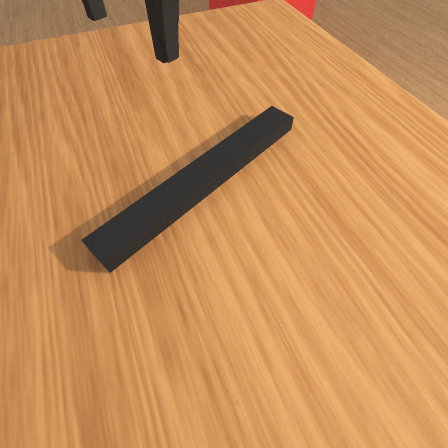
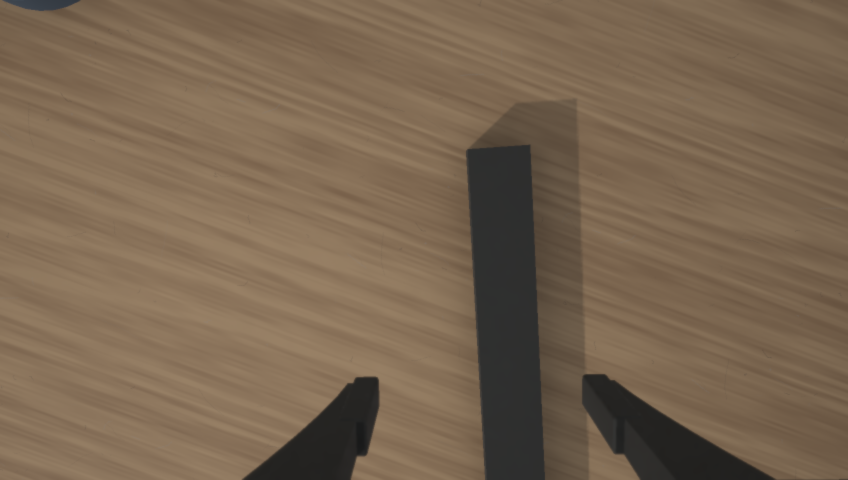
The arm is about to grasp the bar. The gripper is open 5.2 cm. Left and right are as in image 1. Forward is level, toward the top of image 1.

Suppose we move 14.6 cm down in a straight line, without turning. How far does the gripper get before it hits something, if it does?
All the way
